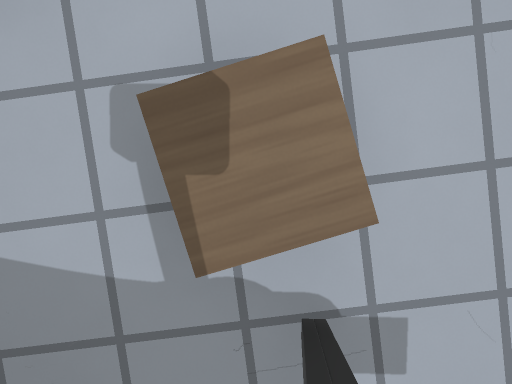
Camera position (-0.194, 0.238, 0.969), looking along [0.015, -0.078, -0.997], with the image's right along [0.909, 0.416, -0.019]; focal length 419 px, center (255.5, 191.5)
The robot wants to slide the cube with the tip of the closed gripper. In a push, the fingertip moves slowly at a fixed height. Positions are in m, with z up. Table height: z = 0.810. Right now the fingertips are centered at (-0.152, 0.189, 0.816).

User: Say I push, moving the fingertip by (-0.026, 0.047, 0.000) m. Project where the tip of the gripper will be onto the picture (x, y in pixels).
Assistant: (301, 184)

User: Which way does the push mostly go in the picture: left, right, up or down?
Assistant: up

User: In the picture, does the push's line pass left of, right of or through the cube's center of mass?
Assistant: Right of it

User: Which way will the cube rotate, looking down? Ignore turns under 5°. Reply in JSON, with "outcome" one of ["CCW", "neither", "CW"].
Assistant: {"outcome": "CCW"}

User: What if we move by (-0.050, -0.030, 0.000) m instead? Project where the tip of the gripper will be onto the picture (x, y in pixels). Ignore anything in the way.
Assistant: (158, 342)
